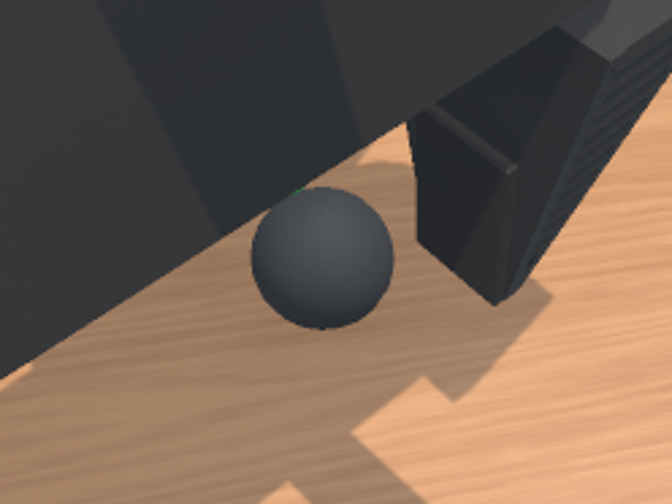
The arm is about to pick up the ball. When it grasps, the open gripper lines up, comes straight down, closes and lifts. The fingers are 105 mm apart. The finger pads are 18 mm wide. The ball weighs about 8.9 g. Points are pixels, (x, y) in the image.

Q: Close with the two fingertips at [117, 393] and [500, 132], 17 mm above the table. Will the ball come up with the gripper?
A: Yes
